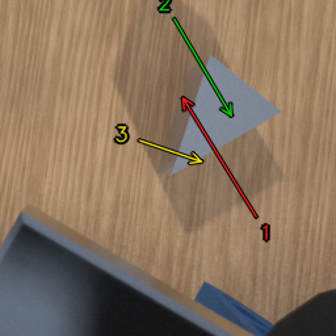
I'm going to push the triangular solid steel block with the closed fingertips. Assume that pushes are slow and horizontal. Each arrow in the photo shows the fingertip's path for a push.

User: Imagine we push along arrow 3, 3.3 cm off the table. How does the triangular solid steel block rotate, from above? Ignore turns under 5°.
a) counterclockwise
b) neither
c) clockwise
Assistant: a

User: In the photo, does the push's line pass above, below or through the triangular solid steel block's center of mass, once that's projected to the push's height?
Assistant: Below it

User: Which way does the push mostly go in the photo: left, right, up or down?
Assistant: right
